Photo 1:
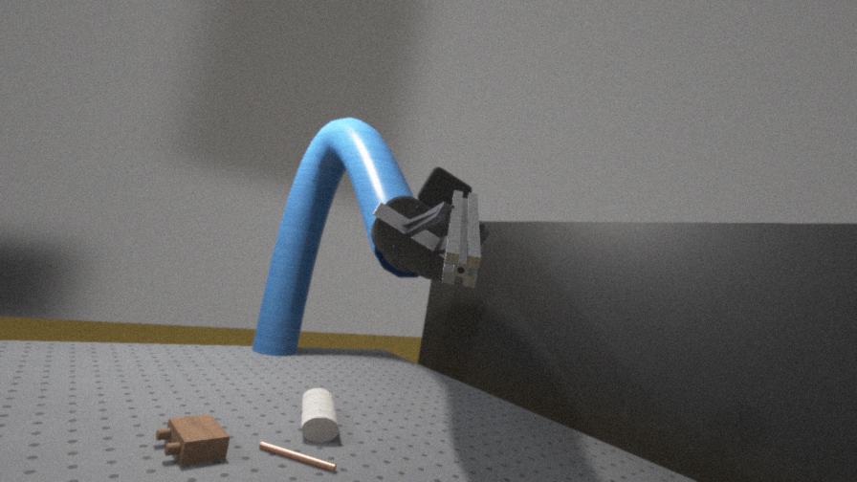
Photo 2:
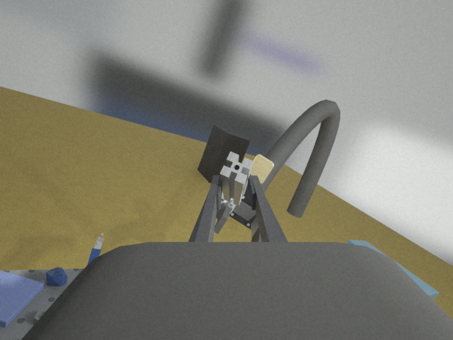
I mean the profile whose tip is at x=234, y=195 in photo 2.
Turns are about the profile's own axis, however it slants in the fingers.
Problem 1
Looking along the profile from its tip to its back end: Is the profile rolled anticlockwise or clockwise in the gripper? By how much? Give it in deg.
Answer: Anticlockwise, 24°
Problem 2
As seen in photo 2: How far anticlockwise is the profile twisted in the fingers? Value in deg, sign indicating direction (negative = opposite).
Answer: -24
